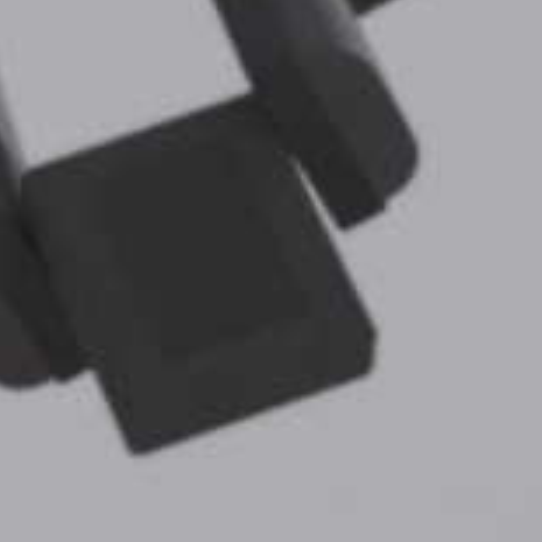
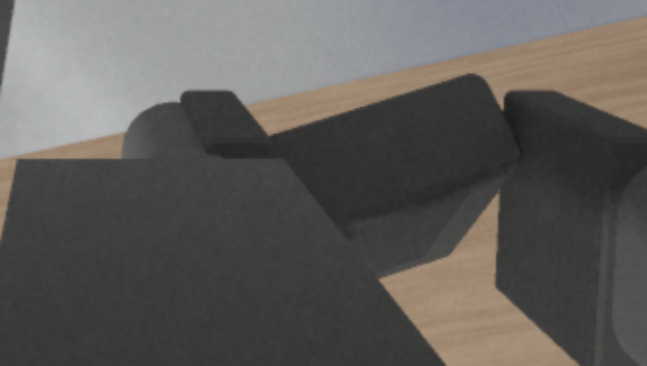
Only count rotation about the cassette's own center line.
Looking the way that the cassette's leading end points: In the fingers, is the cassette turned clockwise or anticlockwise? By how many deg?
Anticlockwise, 18 deg
